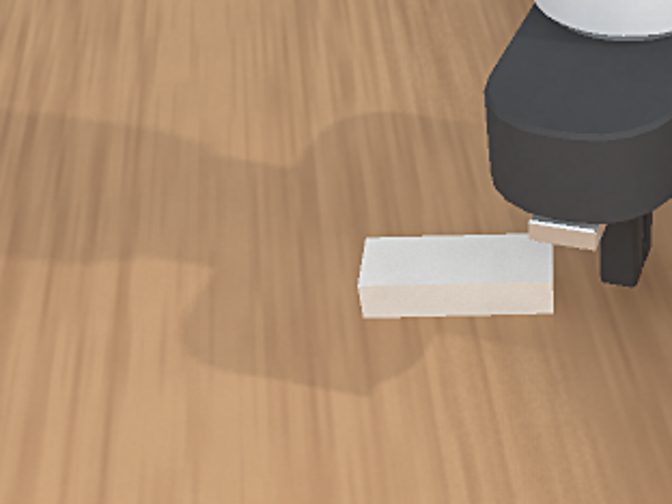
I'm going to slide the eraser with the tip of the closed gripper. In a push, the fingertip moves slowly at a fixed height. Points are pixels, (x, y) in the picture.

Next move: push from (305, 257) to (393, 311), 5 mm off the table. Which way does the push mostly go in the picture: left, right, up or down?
right

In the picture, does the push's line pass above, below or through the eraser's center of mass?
Below it

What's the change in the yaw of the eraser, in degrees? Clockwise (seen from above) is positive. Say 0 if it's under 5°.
-17
